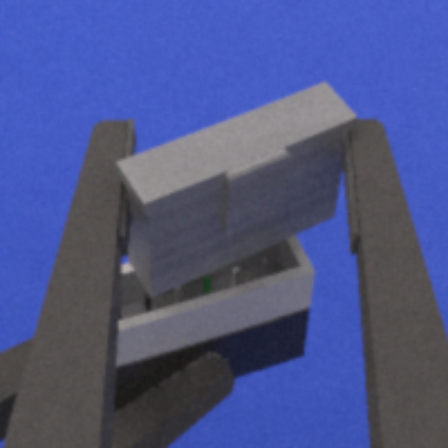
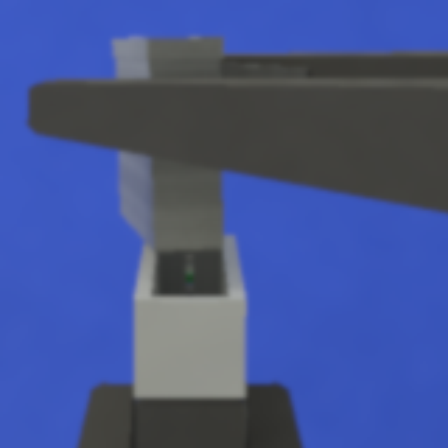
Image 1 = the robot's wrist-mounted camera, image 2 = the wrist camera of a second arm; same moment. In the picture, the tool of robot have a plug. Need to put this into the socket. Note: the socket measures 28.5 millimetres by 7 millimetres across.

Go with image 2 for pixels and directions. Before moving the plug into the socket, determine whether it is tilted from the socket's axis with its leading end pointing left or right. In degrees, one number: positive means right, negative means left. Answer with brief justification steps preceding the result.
Leading end at (167, 231)
20 mm back along its center line: (162, 38)
If it were straight, that would be at (167, 38)
The difference has a component of 4.6 px left
At about 9.75 px/mm, that's 4.6 / 9.75 = 0.5 mm
Its rear end leans asin(0.5 / 20) = 1° that way, so its leading end points right
Answer: 1
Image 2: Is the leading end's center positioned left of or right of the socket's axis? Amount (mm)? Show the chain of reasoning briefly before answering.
Leading end at (167, 231), socket at (189, 263)
Gap along the axis ≈ 2.0 mm
Pushed straight in, it lands at (167, 250)
Its miss has a component of 22.5 px left
Scale that way ≈ 9.83 px/mm
Offset = 22.5 / 9.83 = 2.3 mm
Answer: 2.3 mm left
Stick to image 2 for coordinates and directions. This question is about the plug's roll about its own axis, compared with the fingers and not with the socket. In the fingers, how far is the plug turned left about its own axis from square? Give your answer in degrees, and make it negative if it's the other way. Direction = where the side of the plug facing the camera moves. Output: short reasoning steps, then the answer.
Across its leading end, its midline runs from (135, 233) to (199, 230)
Square in the fingers, that would run from (137, 230) to (197, 232)
So it's rolled about 30° right
Answer: -30
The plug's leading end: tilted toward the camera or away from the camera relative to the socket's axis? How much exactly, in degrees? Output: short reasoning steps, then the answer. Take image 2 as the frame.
If it were straight, the plug would be seen about 79° from end-on
It's seen about 82° from end-on
Its rear end leans 82 - 79 = 3° away from the camera, so its leading end points toward the camera
Answer: 3 degrees toward
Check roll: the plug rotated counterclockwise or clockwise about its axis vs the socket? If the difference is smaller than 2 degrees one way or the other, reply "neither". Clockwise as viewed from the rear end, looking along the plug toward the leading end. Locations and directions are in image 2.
counterclockwise
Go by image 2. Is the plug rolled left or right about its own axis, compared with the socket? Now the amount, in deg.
9 degrees right
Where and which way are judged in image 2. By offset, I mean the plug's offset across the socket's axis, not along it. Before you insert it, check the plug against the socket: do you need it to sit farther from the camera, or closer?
Closer
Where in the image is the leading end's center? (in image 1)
(233, 240)
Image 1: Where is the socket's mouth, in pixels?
(191, 276)
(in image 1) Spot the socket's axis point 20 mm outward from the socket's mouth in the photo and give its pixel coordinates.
(188, 183)
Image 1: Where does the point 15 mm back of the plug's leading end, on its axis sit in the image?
(238, 167)
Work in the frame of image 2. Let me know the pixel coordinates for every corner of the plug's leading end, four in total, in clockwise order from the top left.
(120, 215), (178, 213), (224, 250), (153, 254)
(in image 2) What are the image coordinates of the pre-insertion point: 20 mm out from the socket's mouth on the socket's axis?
(189, 62)
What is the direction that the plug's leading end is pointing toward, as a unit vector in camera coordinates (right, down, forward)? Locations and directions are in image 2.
[0.02, 1.00, 0.08]
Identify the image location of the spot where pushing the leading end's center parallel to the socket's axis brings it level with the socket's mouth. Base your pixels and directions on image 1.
(233, 249)
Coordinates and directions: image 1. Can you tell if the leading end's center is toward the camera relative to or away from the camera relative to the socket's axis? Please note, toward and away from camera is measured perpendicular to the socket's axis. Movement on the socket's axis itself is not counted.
away
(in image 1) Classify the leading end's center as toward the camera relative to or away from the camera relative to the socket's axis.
away
